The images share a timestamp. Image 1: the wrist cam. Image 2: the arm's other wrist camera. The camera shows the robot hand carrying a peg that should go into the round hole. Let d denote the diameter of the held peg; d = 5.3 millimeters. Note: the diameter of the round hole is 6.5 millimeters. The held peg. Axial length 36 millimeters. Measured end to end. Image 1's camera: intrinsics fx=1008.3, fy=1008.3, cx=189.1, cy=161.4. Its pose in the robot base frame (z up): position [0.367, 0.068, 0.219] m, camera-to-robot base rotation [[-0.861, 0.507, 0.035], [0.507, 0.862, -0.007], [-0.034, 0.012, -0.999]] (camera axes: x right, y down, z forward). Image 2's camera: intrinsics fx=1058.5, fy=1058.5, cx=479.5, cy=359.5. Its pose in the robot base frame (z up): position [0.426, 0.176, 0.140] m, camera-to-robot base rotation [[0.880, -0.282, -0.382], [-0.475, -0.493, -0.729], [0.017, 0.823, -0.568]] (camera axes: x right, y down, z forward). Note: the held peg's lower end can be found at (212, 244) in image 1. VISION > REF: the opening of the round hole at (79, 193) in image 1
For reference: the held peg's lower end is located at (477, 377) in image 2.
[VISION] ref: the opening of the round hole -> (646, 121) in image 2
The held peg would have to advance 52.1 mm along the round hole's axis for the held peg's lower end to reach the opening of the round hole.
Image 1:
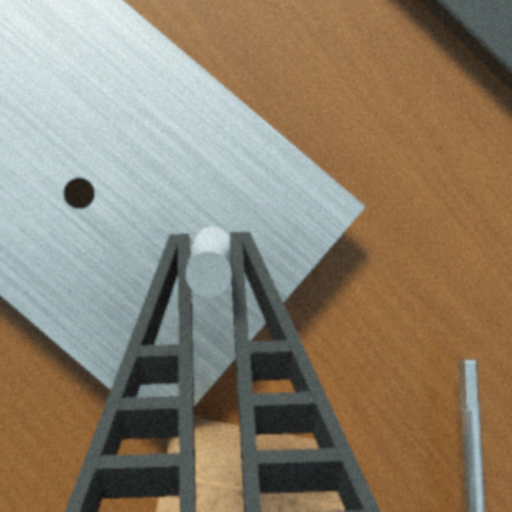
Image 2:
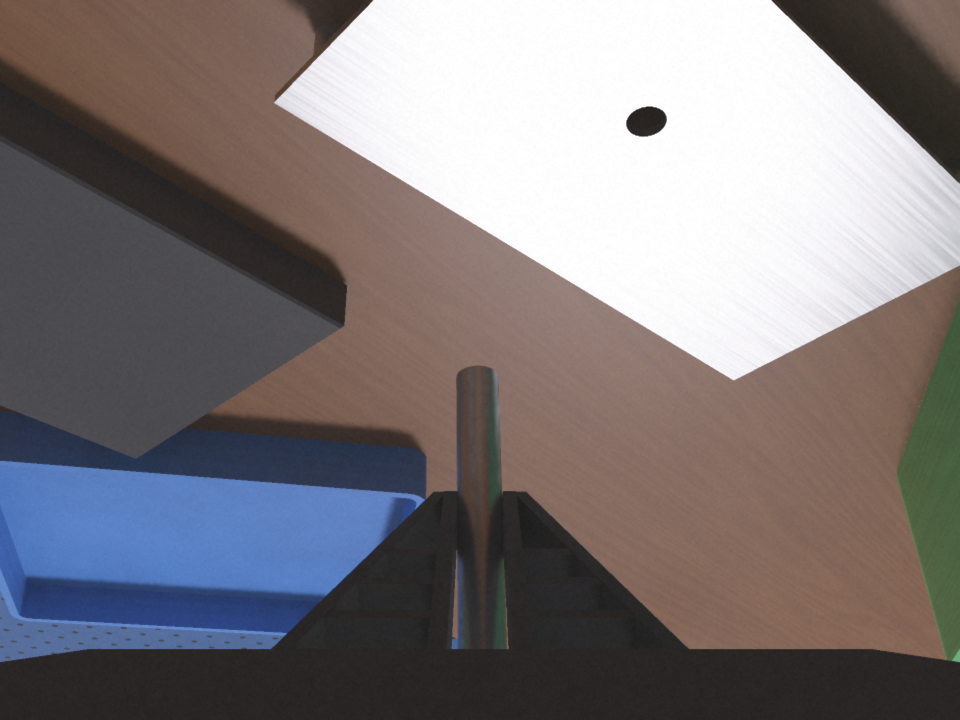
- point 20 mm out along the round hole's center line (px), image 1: (63, 198)
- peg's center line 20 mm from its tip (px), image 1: (210, 258)
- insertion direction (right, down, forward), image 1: [0.03, -0.01, 1.00]
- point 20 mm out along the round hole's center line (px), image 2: (660, 216)
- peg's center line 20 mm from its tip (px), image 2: (480, 524)
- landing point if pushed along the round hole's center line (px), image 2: (472, 92)
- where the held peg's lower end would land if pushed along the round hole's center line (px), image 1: (215, 220)
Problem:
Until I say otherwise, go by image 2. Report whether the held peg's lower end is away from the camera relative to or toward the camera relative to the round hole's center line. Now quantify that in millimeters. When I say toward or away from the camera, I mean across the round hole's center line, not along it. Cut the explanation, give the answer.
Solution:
9.8 mm toward
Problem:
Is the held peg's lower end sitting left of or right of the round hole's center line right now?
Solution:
left
